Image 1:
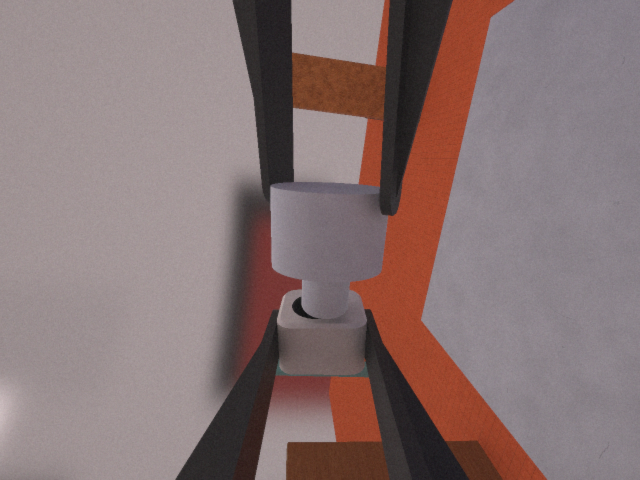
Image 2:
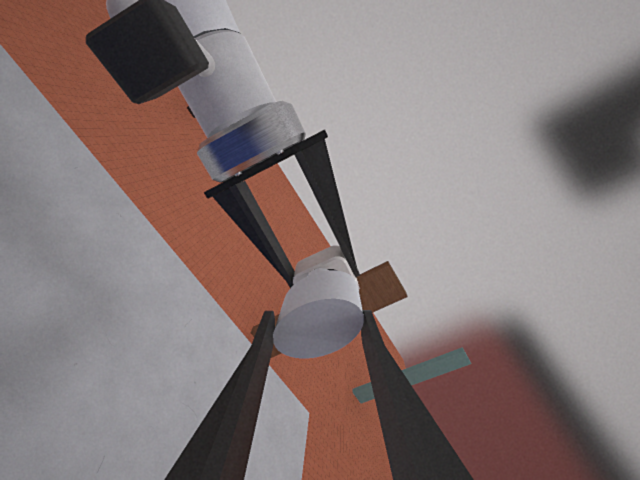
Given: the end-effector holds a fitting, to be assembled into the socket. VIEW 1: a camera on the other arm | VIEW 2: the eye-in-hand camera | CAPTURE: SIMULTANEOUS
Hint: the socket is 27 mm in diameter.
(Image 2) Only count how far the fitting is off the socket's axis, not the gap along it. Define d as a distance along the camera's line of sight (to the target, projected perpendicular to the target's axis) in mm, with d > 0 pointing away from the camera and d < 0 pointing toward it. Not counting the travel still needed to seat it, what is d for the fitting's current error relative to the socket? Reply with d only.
-4.2

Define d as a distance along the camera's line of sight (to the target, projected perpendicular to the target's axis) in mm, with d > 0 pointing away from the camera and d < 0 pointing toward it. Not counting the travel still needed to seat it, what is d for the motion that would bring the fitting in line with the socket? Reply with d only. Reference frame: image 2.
4.2

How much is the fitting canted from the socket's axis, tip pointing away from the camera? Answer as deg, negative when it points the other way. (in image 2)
0

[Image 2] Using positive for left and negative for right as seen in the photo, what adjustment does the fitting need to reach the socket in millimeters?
-6.9 mm

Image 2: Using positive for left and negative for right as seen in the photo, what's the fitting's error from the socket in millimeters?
+6.9 mm
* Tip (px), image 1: [324, 306]
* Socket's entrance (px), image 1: [316, 305]
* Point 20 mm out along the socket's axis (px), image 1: [316, 273]
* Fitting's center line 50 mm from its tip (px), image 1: [329, 219]
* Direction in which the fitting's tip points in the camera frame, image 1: [-0.04, 0.95, 0.32]
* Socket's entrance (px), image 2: [329, 284]
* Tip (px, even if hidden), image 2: [321, 282]
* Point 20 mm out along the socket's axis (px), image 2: [330, 295]
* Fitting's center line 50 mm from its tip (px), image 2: [318, 315]
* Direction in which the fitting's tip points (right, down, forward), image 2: [0.04, -0.29, 0.96]
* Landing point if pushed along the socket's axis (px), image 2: [321, 280]
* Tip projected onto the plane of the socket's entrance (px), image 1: [324, 311]
